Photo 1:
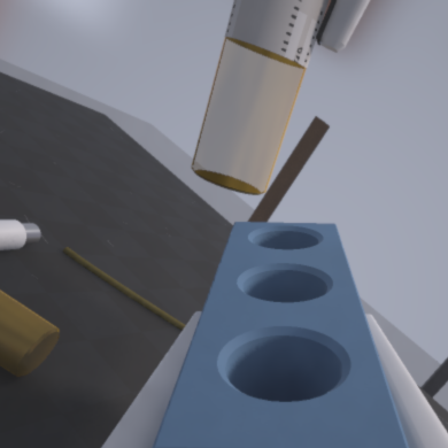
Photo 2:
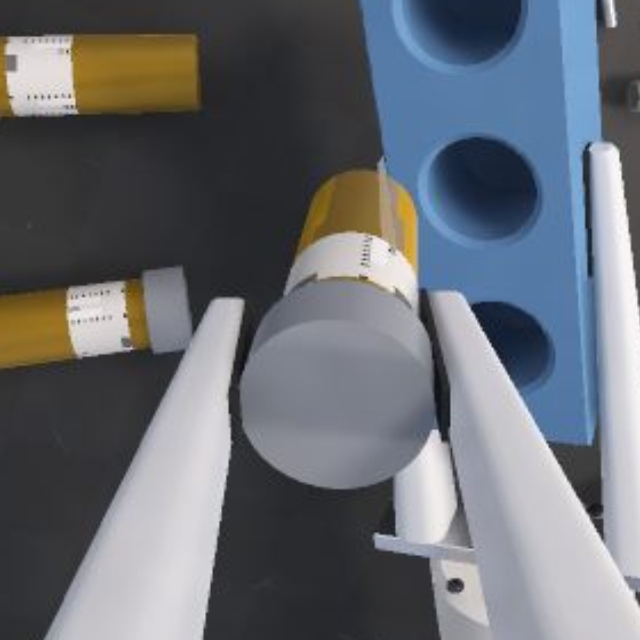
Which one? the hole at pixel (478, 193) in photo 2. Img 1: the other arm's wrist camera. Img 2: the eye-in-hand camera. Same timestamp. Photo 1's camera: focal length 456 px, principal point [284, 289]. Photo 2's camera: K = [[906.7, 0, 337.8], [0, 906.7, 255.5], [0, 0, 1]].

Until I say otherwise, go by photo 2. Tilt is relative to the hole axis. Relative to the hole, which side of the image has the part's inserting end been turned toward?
Left

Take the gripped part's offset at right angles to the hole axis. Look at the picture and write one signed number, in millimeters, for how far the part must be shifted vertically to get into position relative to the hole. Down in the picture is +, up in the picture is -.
+3.3 mm

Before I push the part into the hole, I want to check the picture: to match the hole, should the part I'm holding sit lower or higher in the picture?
lower

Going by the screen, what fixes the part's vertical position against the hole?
Bring it lower

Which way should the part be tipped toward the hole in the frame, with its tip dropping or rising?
rising

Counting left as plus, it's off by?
18.3 mm

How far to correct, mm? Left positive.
-18.3 mm
